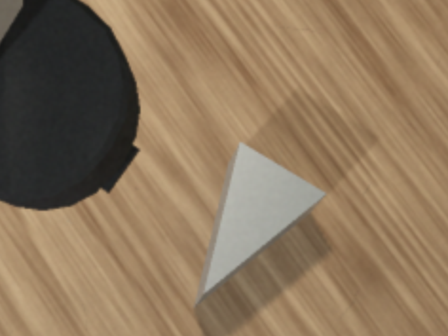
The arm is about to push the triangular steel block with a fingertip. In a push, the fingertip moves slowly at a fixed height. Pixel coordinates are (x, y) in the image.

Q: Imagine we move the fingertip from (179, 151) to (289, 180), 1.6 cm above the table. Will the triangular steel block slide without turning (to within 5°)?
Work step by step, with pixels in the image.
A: In the image, it goes mostly right.
The center of mass is at (250, 218).
The push's line passes above the center of mass.
Pushing right, above the center of mass, turns it clockwise.
Answer: No
